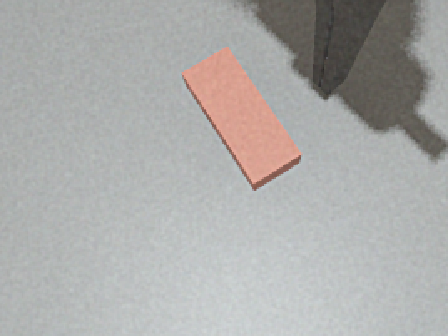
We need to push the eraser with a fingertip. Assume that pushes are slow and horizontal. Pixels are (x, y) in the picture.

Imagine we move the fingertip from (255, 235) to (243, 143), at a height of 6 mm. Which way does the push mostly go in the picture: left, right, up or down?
up

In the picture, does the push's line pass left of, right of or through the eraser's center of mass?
Through it

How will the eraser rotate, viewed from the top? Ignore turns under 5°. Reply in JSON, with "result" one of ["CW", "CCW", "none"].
{"result": "none"}
